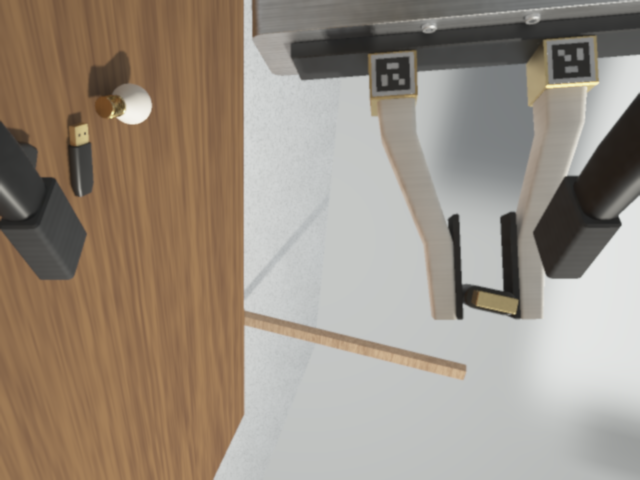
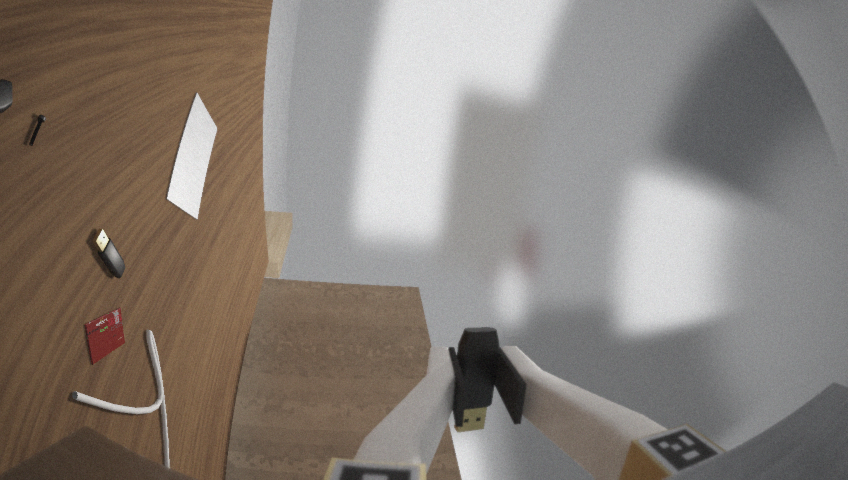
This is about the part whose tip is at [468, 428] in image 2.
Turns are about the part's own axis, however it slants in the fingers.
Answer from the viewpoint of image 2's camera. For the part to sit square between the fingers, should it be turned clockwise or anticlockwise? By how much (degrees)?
14° clockwise

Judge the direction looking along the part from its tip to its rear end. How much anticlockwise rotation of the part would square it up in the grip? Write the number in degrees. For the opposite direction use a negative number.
14
